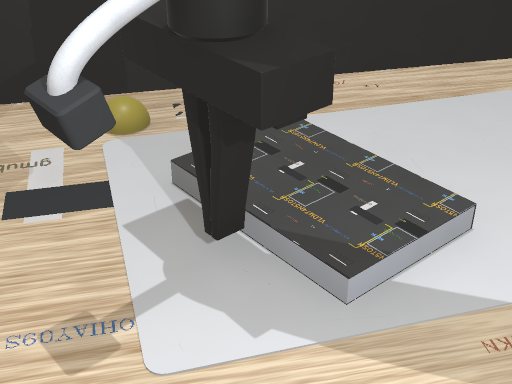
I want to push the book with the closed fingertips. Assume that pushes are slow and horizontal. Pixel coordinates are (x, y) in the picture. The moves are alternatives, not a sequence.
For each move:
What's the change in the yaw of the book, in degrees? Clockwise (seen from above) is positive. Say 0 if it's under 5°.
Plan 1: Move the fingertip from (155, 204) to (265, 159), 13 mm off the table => 31
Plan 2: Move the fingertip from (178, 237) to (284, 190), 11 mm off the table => 8
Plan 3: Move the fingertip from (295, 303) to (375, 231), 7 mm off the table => -30
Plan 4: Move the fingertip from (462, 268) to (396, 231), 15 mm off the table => 0
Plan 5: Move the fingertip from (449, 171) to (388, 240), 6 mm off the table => 33
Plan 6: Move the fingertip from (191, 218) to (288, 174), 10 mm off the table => 25
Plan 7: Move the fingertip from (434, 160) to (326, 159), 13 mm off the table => -19
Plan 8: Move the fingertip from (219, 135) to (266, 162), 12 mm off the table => 0
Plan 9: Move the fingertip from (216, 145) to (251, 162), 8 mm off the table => 0
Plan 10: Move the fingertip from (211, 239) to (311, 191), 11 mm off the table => 0
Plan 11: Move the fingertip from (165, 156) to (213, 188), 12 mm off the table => -12
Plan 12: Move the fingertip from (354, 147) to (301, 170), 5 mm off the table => -17
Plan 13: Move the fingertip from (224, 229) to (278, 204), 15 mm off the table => 0
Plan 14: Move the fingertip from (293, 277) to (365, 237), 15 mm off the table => -22
